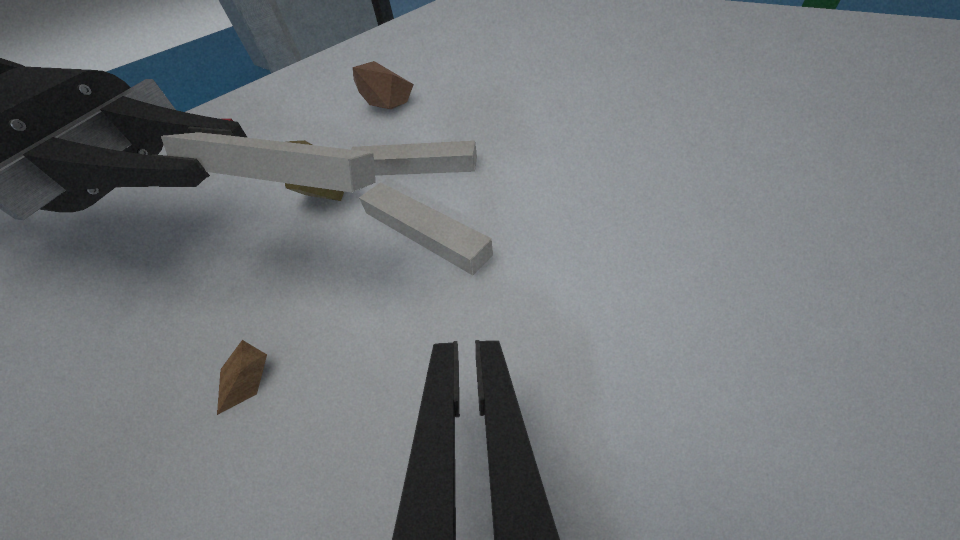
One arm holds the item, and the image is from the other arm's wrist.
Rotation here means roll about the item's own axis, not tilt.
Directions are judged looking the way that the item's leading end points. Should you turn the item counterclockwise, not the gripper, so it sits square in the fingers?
no

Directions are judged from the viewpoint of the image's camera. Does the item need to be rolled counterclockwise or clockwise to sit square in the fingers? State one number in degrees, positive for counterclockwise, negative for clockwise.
+25
